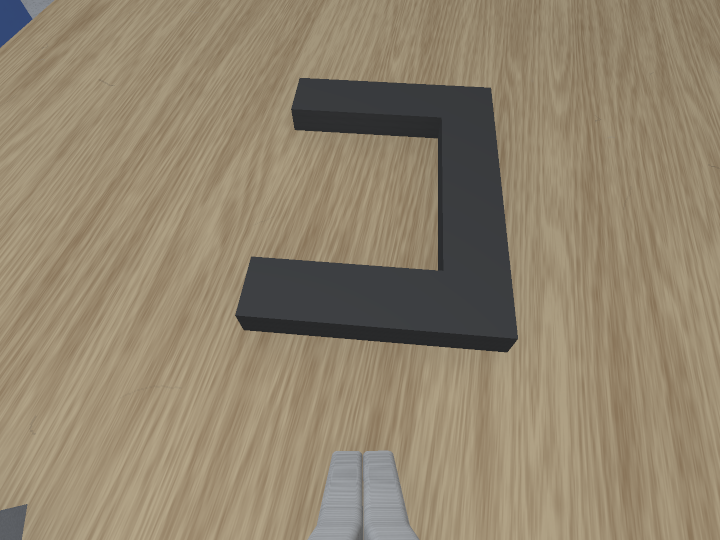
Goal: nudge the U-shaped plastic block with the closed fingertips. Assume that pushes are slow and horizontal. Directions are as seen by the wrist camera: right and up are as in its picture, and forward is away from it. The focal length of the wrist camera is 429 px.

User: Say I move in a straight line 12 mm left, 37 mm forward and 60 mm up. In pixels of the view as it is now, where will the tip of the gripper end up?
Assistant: (333, 277)

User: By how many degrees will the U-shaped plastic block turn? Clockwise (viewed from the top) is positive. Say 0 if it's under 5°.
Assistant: 8
